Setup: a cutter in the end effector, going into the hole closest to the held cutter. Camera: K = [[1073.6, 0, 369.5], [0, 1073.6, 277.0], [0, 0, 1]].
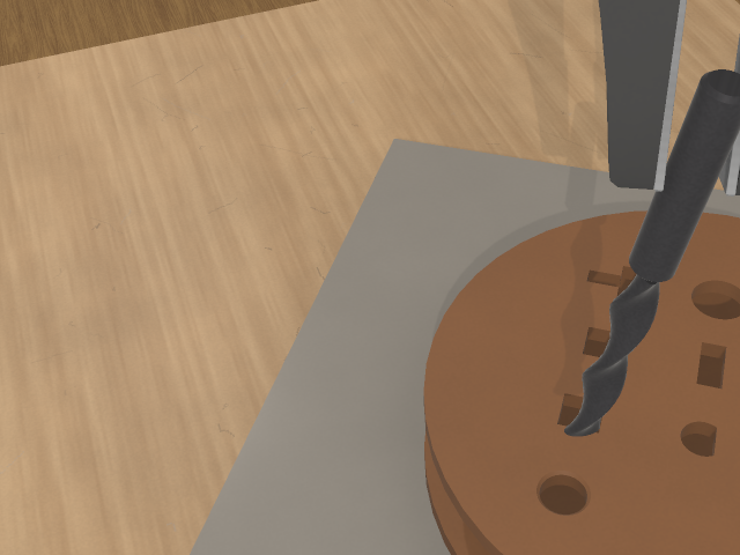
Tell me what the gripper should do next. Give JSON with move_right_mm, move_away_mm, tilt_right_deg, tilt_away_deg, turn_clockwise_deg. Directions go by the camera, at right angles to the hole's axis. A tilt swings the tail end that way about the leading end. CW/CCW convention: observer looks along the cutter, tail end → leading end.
{"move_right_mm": -1.8, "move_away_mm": -0.3, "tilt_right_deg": -9, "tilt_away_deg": 1, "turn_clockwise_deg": 0}
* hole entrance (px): (563, 492)
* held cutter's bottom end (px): (582, 428)
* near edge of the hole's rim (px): (560, 512)
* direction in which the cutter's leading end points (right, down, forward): [-0.10, 0.68, 0.73]
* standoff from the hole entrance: 21.9 mm
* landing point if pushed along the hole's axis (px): (572, 492)
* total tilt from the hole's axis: 9°
